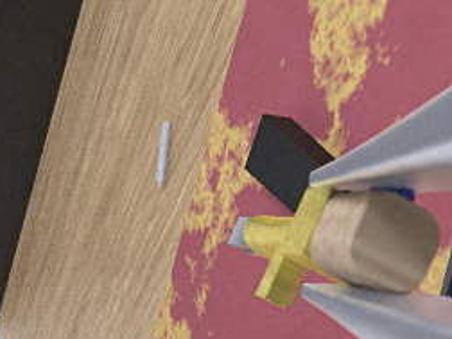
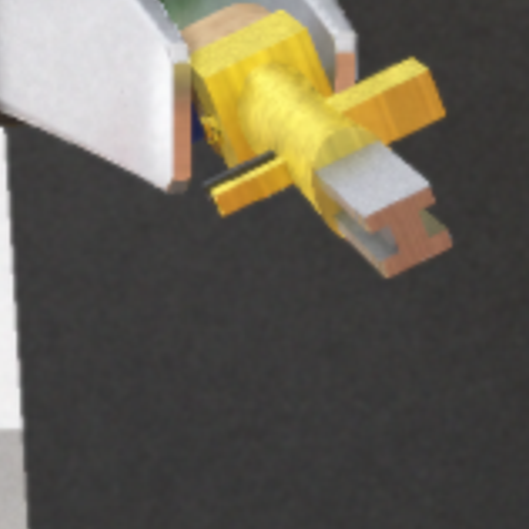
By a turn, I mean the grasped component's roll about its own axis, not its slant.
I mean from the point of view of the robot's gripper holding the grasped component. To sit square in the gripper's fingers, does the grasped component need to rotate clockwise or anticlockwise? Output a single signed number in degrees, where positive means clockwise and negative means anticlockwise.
-22
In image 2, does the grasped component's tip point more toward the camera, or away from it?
Toward
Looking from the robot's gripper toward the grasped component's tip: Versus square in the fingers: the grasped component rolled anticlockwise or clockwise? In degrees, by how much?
22° clockwise
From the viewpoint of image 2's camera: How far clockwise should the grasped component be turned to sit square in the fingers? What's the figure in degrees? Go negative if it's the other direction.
22
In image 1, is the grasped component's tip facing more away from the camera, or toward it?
Away
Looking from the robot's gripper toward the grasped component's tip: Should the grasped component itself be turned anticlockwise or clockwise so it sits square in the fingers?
Anticlockwise
